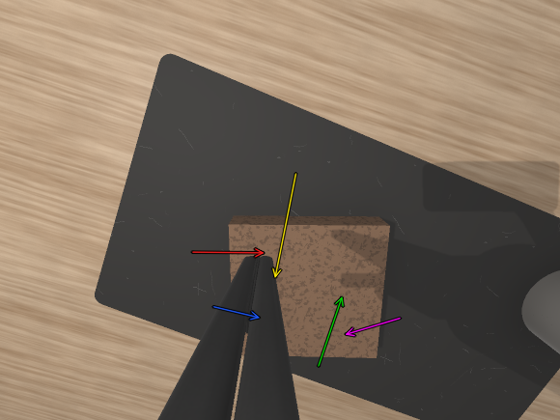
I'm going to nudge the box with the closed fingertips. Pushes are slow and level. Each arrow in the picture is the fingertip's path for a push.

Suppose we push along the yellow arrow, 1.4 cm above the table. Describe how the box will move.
It slides, and turns counterclockwise by about 20° (seen from above).
